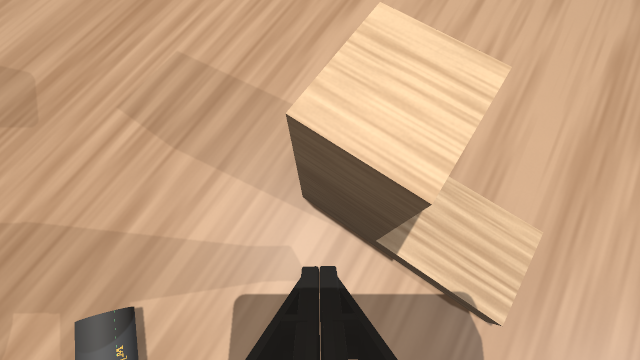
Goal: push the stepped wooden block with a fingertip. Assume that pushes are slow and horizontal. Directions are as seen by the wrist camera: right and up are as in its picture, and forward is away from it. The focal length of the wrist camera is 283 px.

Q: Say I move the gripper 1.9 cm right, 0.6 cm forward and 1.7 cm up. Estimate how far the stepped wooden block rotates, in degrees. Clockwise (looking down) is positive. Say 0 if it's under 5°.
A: -12

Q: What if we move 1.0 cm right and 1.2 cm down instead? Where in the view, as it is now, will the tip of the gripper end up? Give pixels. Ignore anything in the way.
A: (349, 315)

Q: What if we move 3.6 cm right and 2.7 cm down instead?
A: (425, 358)
